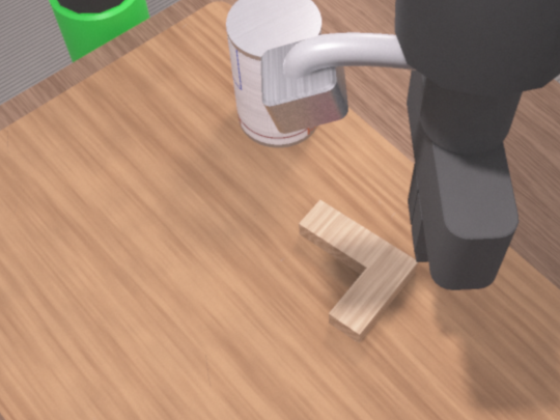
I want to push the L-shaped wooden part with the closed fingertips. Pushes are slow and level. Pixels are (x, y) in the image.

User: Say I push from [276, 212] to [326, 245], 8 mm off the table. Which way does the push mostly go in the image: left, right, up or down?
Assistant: right

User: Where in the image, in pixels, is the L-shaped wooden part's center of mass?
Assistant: [359, 266]

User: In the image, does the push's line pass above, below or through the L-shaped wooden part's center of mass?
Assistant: Through it

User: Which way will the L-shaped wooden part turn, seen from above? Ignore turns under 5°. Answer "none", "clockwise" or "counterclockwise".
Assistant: none
